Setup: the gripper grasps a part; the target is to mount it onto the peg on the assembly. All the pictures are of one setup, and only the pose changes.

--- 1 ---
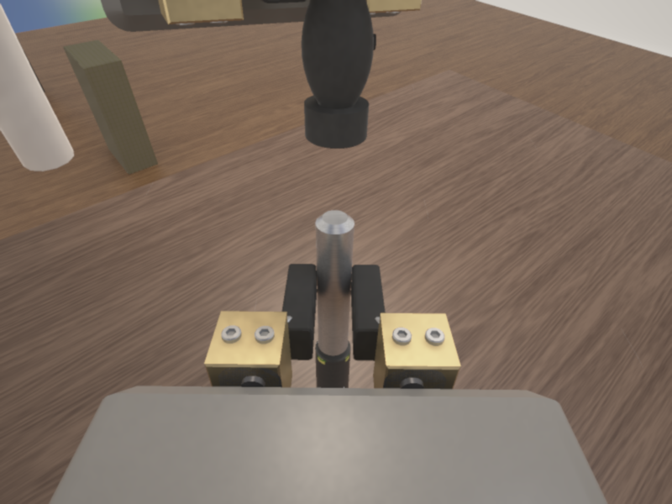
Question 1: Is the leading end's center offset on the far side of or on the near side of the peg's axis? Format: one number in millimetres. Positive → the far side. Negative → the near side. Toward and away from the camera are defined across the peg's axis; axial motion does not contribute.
0

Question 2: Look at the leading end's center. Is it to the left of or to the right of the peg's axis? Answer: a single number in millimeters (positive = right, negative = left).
0

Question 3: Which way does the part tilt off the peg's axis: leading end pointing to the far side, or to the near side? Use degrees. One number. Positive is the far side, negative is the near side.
0

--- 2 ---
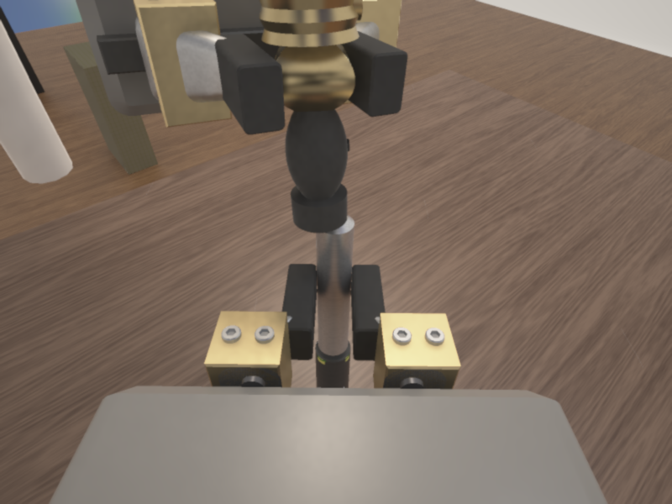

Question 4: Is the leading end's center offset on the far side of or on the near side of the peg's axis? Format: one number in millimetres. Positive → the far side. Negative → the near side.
-2

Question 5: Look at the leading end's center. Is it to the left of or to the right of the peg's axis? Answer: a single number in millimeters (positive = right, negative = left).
-4

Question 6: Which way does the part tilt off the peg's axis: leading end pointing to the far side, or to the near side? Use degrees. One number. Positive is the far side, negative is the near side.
-1

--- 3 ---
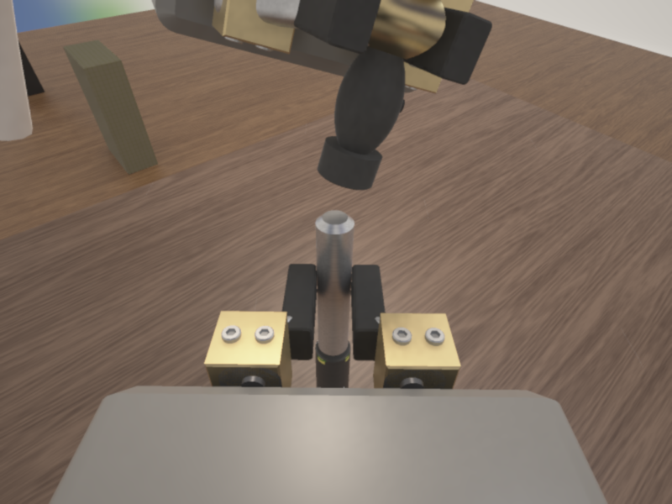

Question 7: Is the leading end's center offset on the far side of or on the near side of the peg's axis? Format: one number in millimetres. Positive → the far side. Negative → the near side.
0

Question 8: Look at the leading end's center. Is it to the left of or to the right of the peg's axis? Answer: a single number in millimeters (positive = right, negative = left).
2

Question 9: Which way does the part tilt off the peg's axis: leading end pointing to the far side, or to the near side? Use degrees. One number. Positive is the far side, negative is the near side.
-8

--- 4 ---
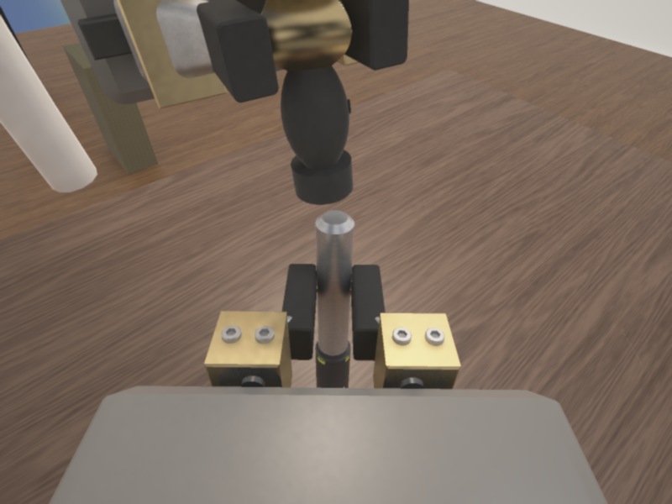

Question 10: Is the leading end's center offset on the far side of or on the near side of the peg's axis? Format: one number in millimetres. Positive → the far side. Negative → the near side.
-3

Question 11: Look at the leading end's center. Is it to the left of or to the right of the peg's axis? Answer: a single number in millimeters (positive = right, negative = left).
-3

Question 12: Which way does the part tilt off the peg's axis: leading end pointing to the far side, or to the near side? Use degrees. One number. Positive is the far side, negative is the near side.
3

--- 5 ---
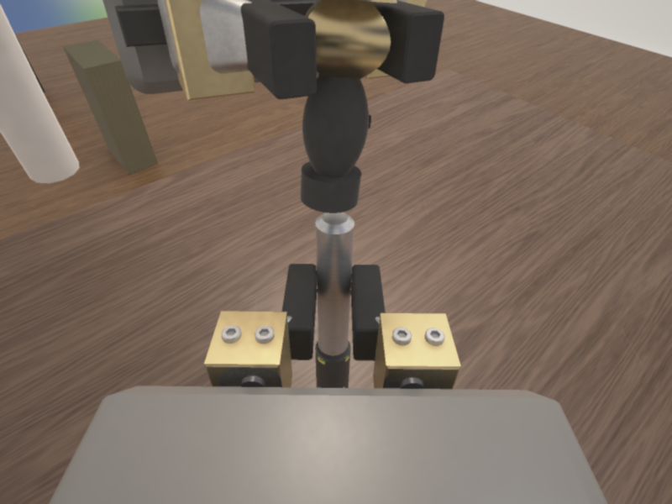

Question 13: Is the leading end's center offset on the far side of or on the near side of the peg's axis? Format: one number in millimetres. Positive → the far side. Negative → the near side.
-4

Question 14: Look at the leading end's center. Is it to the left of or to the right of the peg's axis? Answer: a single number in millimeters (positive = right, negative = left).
-2

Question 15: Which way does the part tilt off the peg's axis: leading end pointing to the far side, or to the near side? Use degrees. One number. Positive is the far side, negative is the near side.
-4

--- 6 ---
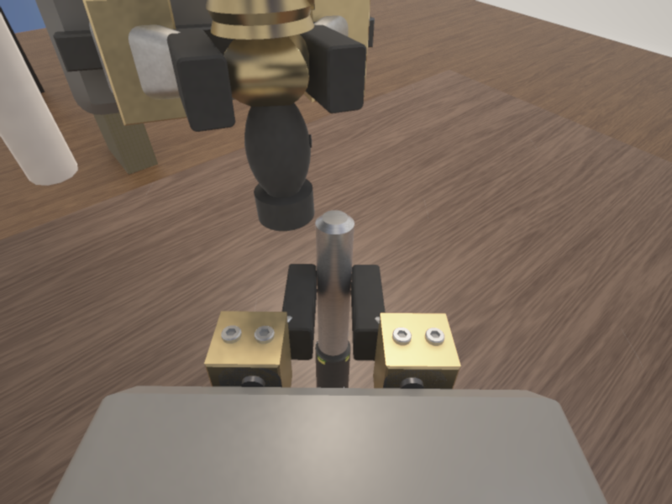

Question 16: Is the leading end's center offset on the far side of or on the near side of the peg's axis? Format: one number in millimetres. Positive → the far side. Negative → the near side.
-3

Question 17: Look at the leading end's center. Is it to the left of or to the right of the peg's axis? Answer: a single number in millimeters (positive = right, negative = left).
-14

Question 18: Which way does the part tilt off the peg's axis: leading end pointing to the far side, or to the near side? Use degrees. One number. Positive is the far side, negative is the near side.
1

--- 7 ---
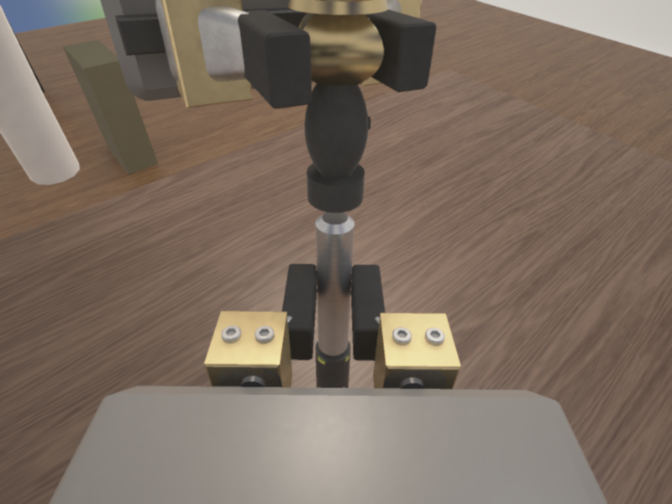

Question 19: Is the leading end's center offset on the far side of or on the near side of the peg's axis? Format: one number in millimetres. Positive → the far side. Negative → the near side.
0

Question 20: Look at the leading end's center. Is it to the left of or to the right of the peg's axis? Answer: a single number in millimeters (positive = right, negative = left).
0

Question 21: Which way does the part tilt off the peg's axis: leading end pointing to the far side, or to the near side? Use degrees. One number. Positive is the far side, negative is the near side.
0
